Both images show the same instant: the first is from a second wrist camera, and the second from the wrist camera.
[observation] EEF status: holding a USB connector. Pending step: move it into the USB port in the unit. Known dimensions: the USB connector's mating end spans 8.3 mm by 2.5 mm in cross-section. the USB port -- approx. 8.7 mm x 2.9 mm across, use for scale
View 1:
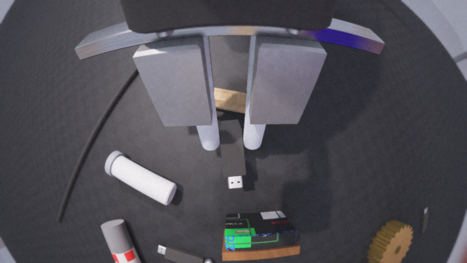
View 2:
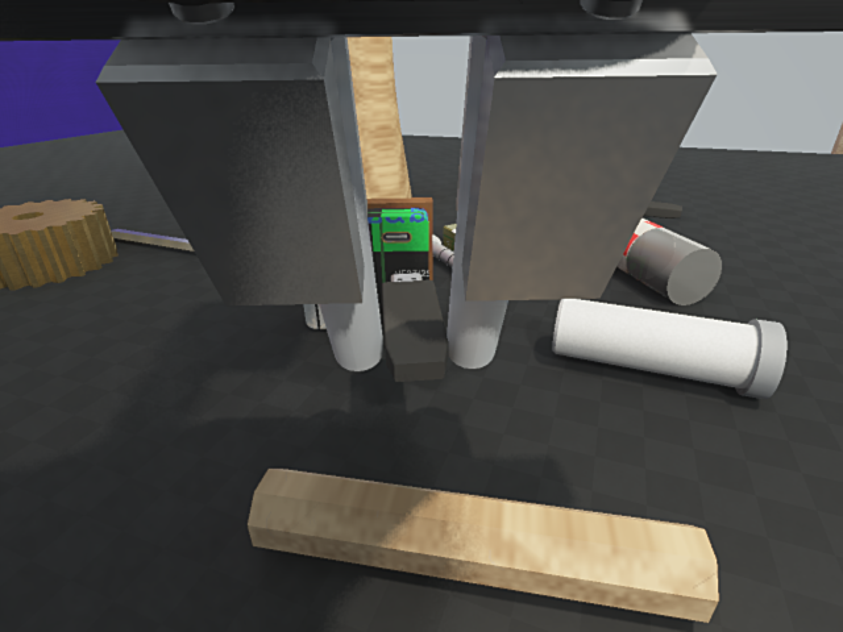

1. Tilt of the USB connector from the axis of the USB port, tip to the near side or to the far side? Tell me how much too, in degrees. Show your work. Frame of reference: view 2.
Tip at [406, 277]
30 mm back along its center line: [415, 344]
If it were straight, that would be at [405, 334]
The difference has a component of 9.4 px to the far side
At about 4.02 px/mm, that's 9.4 / 4.02 = 2.3 mm
Its back end leans asin(2.3 / 30) = 4° that way, so its tip points to the near side
Answer: 4° to the near side

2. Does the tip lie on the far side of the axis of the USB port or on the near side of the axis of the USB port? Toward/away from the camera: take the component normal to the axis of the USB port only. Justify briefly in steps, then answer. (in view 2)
View 2: tip at [406, 277], USB port at [396, 237]
View 1: tip at [235, 187], USB port at [242, 231]
Let g be the gap along the axis, d the offset away from view 2's camera, and s the offset to the right in view 2
s ≈ 3.2 mm
In view 2 it looks 10.4 mm out along the axis: 0.33 g + 0.94 d - 0.03 s = 10.4
In view 1 it looks 25.3 mm out along the axis: 0.9 g + 0.44 d + 0.01 s = 25.3
Solving: g = 27.3 mm, d = 1.6 mm
Answer: Far side

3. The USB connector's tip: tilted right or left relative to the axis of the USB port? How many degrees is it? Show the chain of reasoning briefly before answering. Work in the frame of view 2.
Tip at [406, 277]
30 mm back along its center line: [415, 344]
If it were straight, that would be at [405, 334]
The difference has a component of 10.8 px right
At about 4.69 px/mm, that's 10.8 / 4.69 = 2.3 mm
Its back end leans asin(2.3 / 30) = 4° that way, so its tip points left
Answer: 4° left
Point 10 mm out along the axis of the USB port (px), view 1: [241, 216]
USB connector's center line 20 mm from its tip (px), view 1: [232, 153]
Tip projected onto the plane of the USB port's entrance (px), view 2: [406, 242]
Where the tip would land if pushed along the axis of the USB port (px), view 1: [236, 230]

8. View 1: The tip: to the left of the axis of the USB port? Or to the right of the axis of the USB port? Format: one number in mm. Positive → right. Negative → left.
-3.1
